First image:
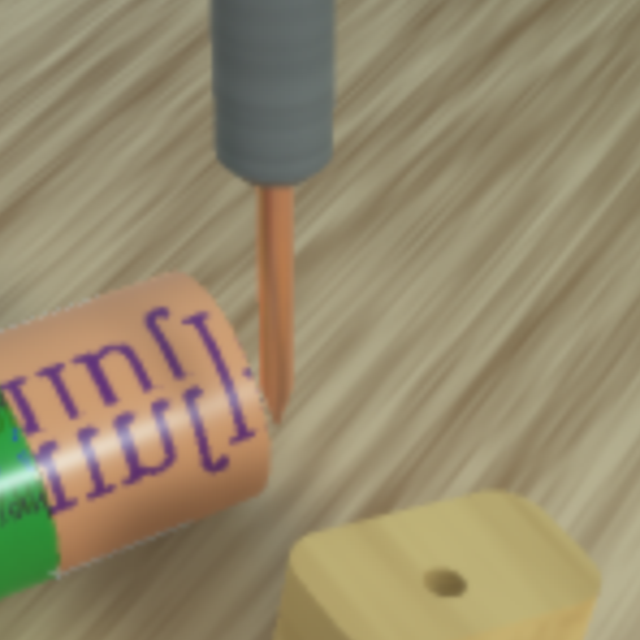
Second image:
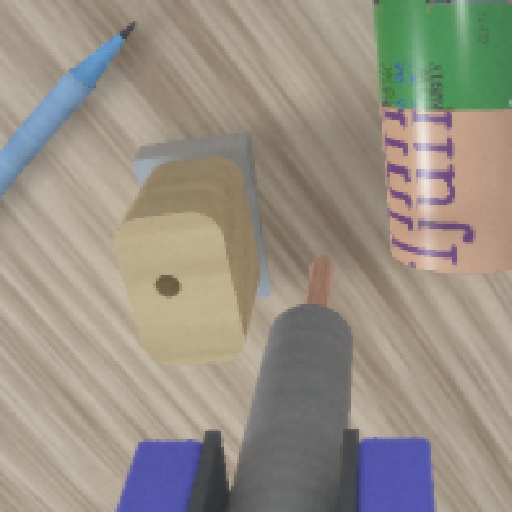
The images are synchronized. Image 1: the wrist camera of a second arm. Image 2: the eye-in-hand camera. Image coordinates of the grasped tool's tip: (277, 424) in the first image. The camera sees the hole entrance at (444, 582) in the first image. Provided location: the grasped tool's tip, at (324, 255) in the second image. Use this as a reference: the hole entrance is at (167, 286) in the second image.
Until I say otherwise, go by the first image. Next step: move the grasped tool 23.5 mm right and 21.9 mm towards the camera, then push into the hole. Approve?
No. Swing the grasped tool's rear end 7.9° right and 4.4° away from the camera, pivoting on its tip. Then make that move, and slide it straight in.
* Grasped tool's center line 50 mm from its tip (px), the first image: (272, 37)
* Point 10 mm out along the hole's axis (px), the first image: (463, 514)
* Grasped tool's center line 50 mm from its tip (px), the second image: (304, 384)
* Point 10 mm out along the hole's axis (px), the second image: (156, 314)
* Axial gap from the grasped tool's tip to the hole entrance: 1.3 mm
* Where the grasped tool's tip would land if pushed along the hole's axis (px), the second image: (324, 252)
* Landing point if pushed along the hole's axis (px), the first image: (275, 432)

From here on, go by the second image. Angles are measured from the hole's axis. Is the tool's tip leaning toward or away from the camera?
It's leaning away from the camera.

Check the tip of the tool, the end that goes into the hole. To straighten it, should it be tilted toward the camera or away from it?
Toward the camera
